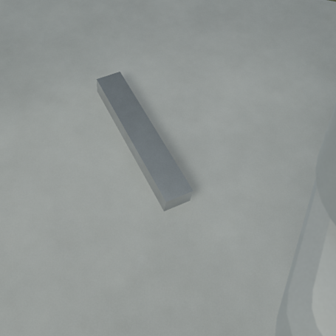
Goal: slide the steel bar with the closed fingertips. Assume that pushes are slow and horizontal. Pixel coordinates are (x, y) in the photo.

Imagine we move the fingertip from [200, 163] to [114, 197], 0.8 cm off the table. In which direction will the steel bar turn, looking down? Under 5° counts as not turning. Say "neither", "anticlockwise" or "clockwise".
clockwise
